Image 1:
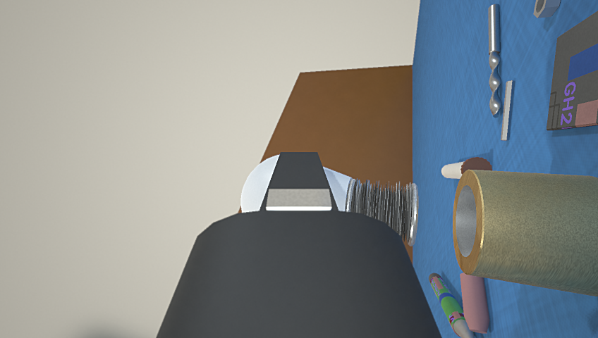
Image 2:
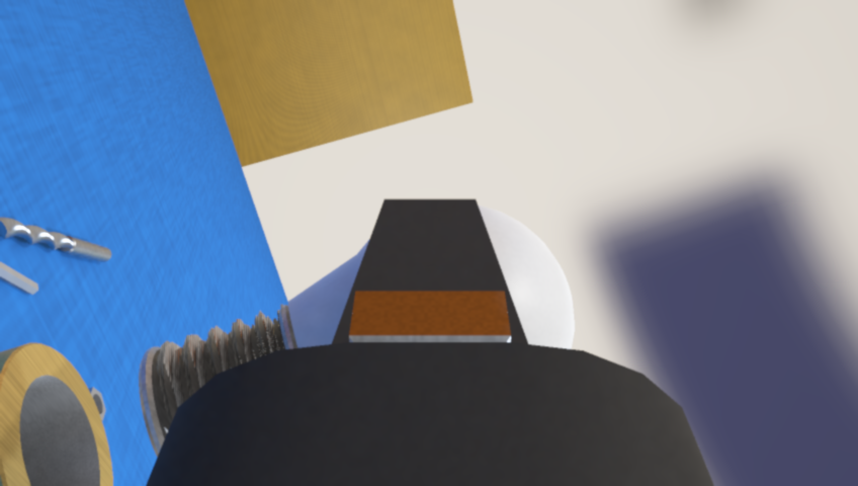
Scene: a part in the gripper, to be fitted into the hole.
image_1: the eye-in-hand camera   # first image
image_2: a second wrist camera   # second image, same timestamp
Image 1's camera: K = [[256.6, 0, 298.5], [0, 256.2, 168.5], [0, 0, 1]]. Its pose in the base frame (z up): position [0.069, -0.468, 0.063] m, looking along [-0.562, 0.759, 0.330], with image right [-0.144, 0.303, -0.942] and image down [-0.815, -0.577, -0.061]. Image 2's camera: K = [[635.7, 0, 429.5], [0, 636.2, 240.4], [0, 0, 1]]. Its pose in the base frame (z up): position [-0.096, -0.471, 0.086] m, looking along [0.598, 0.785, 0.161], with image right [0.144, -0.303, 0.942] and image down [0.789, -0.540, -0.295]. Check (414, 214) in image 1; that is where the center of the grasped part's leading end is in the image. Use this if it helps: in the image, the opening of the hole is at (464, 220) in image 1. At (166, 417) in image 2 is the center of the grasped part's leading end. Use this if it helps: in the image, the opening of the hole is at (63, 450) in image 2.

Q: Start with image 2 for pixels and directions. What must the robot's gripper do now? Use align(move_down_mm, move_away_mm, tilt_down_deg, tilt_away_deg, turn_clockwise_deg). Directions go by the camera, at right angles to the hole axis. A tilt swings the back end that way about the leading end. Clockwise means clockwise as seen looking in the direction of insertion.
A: align(-0.2, -0.1, 0, 0, 0)
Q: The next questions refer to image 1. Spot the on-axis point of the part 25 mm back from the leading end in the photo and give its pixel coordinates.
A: (351, 207)
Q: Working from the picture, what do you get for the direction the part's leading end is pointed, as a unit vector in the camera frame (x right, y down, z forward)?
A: [0.94, 0.06, -0.33]
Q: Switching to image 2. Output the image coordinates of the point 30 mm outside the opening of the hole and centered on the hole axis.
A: (236, 392)
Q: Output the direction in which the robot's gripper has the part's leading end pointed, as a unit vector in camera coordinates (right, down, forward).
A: [-0.94, 0.30, -0.16]
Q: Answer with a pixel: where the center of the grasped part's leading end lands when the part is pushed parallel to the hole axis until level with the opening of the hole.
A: (64, 451)
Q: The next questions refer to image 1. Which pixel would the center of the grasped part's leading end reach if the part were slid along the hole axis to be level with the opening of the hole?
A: (465, 220)
